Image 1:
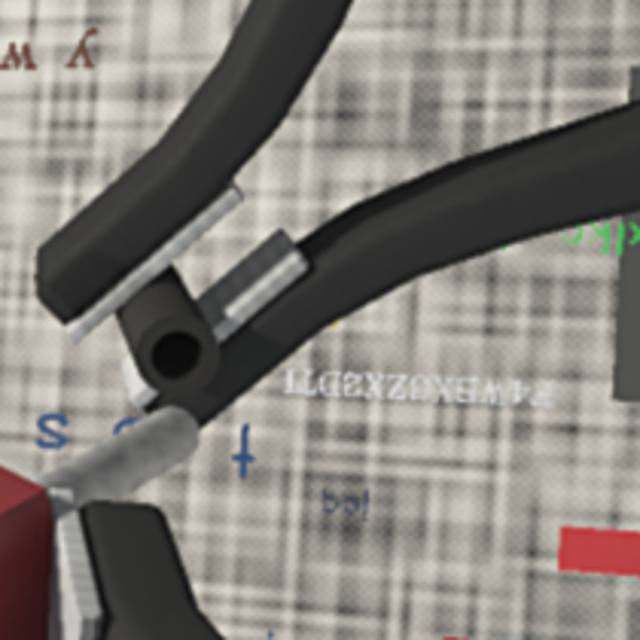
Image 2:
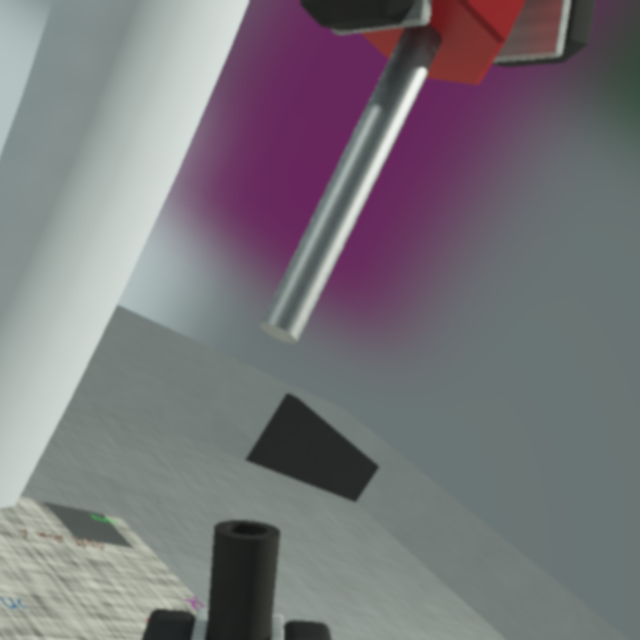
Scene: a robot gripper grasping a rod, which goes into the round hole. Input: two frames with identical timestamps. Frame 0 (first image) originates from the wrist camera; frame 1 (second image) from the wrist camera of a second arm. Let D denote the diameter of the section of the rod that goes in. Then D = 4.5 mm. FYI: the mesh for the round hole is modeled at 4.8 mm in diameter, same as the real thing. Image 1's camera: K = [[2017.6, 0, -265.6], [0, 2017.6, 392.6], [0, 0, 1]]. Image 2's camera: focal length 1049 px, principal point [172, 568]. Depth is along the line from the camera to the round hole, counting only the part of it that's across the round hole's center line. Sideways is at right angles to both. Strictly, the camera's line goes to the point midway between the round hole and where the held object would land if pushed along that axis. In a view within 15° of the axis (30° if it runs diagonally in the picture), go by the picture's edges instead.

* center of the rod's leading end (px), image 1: [173, 434]
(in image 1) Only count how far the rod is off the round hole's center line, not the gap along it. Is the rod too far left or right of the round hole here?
left
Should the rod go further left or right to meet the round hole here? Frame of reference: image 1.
right
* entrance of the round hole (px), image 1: [177, 356]
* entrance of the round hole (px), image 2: [247, 529]
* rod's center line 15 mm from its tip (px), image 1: [94, 480]
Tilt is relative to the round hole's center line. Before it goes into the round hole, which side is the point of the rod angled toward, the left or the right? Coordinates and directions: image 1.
It's angled toward the right.
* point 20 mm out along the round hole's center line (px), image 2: [262, 354]
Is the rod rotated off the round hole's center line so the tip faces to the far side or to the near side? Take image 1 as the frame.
far side
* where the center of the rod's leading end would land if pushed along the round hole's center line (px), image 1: [143, 362]
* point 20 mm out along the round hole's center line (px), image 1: [208, 419]
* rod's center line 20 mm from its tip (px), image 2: [356, 172]
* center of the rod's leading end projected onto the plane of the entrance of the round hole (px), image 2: [261, 524]
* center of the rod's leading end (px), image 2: [278, 333]
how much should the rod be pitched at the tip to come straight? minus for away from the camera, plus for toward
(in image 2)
-21.7°
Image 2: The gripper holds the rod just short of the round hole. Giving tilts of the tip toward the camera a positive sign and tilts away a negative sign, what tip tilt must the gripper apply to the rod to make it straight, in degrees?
-21.7°
